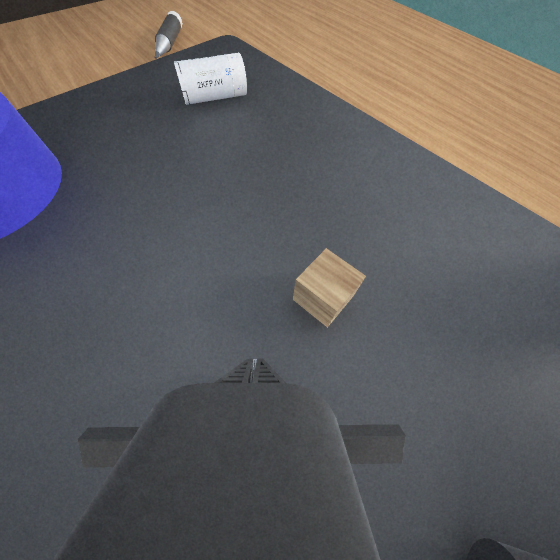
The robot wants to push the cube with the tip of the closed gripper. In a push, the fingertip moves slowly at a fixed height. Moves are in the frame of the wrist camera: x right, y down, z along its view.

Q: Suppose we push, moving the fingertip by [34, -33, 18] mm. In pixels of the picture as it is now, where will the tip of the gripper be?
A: [317, 300]

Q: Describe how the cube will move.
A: It slides along with almost no turn.

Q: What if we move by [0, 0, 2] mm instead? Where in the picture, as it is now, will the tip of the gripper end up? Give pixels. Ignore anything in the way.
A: [255, 366]

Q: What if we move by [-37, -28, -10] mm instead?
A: [175, 315]

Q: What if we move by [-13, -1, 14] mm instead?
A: [235, 357]

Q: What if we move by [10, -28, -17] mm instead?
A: [273, 318]
